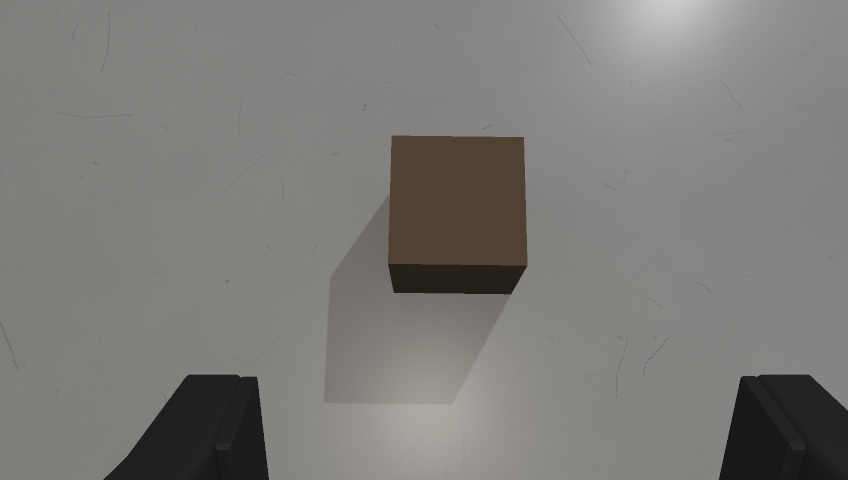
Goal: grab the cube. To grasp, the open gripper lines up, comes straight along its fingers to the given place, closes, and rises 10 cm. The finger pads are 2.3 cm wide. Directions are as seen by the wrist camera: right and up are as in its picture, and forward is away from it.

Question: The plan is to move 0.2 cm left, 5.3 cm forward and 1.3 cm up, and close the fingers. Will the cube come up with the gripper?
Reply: No

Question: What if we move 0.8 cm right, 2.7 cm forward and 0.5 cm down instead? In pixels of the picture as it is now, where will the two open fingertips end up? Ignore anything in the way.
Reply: [342, 428] and [704, 428]

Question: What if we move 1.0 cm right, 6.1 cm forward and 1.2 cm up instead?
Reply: [371, 314] and [656, 314]

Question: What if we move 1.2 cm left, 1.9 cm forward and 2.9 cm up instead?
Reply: [221, 237] and [606, 237]

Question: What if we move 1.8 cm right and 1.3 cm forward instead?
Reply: [398, 419] and [805, 419]
